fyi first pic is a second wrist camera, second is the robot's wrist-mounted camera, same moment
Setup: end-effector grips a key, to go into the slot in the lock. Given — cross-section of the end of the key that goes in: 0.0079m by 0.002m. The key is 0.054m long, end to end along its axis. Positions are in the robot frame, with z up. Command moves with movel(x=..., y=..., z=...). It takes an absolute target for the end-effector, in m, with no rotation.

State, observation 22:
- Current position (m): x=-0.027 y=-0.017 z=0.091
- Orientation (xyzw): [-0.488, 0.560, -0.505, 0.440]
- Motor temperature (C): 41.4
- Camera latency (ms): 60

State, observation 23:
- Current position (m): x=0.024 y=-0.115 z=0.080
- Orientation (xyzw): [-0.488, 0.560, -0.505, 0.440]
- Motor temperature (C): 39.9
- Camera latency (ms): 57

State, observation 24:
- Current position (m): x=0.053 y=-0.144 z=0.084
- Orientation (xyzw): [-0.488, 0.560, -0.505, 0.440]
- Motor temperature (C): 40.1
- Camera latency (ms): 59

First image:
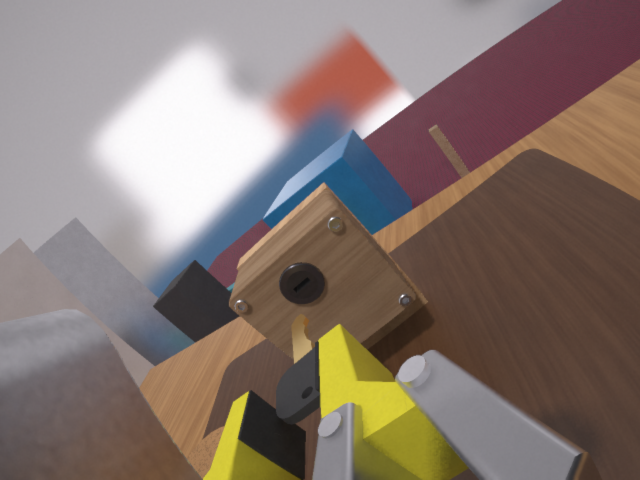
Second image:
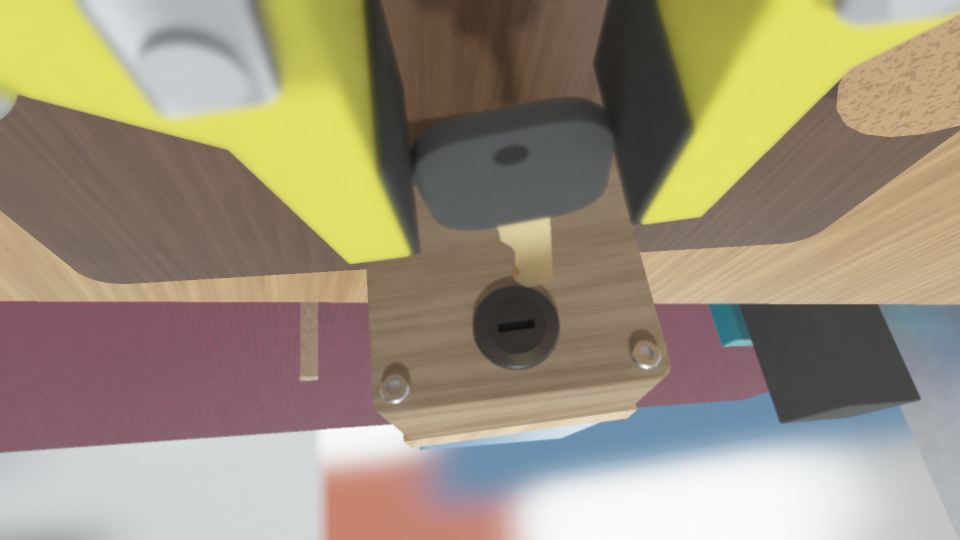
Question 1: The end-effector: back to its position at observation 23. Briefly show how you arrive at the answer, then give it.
Now at x=0.053 y=-0.144 z=0.084
Move by x=-0.029 y=0.029 z=-0.004
x: 0.053 - 0.029 = 0.024
y: -0.144 + 0.029 = -0.115
z: 0.084 - 0.004 = 0.080
Final answer: movel(x=0.024, y=-0.115, z=0.080)

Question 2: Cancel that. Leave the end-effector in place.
movel(x=0.053, y=-0.144, z=0.084)
